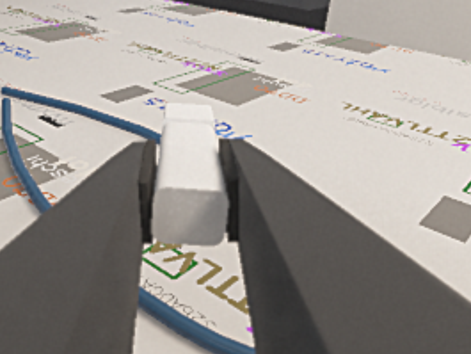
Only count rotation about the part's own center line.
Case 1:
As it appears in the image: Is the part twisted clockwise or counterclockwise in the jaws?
Clockwise
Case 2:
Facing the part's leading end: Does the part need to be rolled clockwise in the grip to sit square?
Yes
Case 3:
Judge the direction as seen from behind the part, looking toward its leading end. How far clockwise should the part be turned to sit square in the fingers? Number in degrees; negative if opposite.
-6
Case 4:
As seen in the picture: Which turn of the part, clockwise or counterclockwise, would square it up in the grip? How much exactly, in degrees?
Counterclockwise, 6 degrees
